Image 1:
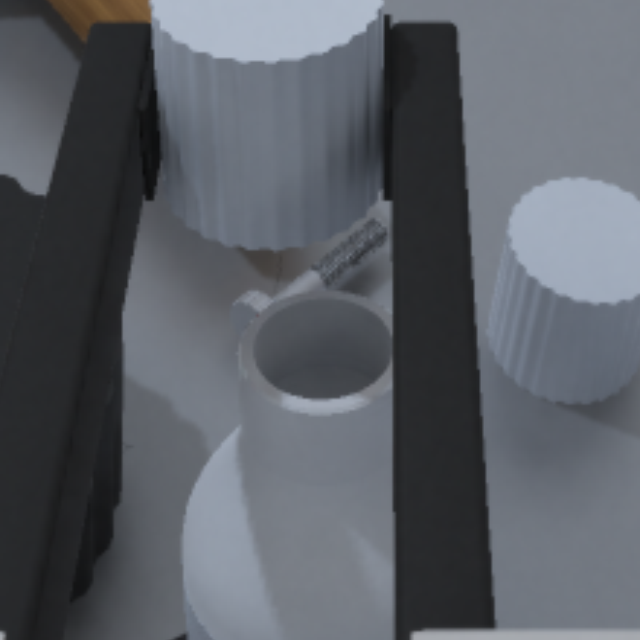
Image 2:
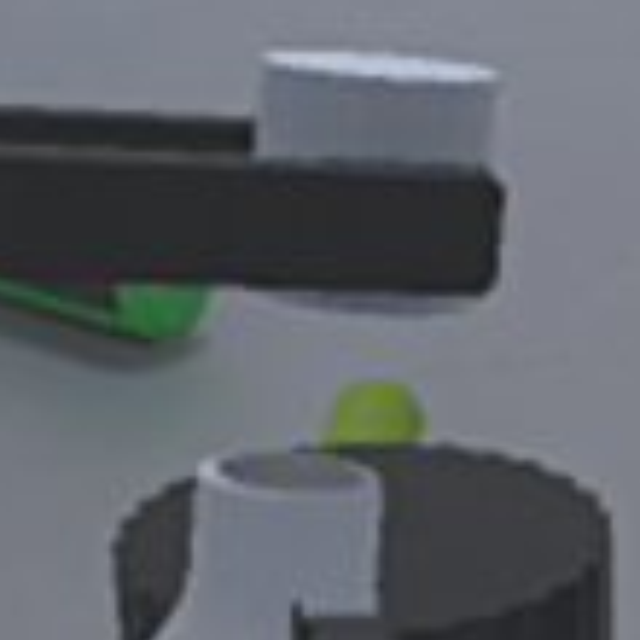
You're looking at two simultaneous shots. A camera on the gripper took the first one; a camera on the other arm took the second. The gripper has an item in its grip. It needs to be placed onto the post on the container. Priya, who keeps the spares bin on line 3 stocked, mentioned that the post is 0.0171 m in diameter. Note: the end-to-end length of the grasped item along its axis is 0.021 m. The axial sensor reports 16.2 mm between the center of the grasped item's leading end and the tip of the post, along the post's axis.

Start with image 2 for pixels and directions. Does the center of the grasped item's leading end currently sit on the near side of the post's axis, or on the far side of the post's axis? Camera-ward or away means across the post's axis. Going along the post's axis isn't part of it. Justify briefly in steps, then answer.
Image 2: leading end at [360, 293], post at [290, 473]
Image 1: leading end at [274, 176], post at [323, 347]
Let g be the gap along the axis, d the offset away from image 2's camera, and s the offset to the right in image 2
s ≈ 5.1 mm
In image 2 it looks 17.3 mm out along the axis: 0.97 g + 0.24 d = 17.3
In image 1 it looks -4.5 mm across the axis (right is positive): -0.96 d + 0.29 s = -4.5
Solving: g = 16.3 mm, d = 6.2 mm
=> far side
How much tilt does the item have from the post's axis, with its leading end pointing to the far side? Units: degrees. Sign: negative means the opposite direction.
0
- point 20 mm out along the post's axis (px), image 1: [320, 189]
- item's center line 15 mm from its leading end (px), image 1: [269, 51]
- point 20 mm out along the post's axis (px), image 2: [307, 260]
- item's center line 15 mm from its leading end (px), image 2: [374, 134]
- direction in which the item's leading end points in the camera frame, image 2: [-0.08, 0.98, 0.18]
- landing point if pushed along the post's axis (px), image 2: [346, 461]
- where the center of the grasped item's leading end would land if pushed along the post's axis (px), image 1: [278, 301]
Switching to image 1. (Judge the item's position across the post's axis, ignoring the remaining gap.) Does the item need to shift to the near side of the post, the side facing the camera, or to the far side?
near
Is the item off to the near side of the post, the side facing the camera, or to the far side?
far
